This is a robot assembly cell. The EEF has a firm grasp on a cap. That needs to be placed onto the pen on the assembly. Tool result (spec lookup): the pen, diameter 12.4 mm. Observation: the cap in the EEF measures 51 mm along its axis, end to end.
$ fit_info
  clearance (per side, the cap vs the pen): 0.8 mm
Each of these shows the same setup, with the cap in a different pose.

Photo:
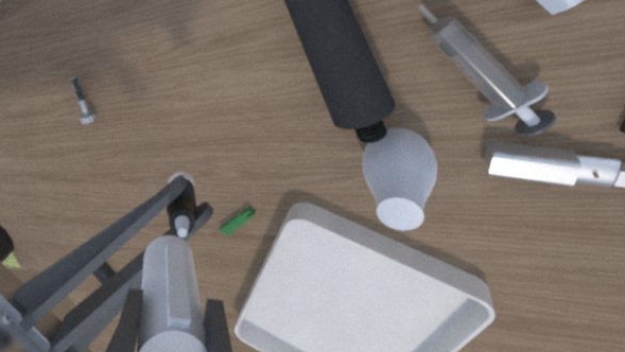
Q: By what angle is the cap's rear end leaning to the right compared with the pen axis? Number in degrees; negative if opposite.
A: +2.5
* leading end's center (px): (168, 258)
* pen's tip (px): (182, 232)

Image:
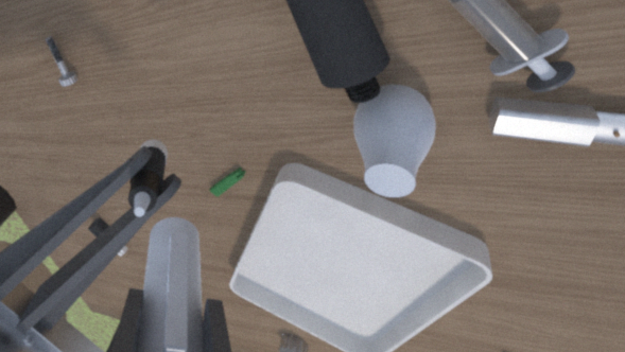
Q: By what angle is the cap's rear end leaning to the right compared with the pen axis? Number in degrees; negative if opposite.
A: +1.6
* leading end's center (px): (174, 236)
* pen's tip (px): (139, 212)

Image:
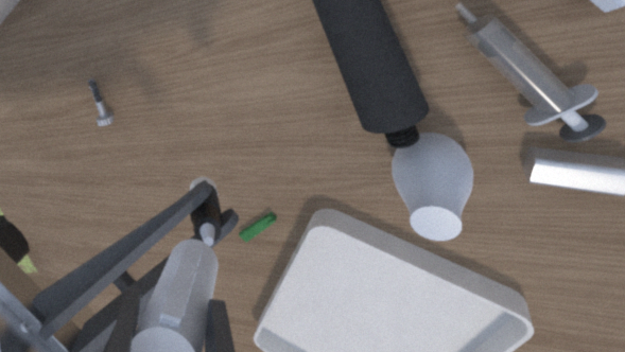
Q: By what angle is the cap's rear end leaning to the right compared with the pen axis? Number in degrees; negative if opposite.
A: -9.2
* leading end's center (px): (193, 262)
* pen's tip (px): (208, 241)

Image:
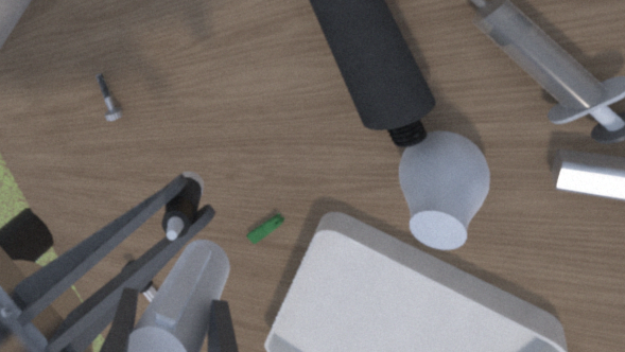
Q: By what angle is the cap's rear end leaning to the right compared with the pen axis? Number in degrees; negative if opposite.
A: -9.3
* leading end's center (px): (205, 263)
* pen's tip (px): (171, 235)

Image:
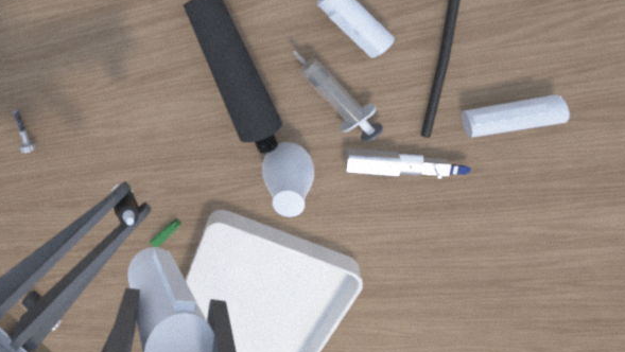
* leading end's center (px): (152, 271)
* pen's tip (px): (130, 221)
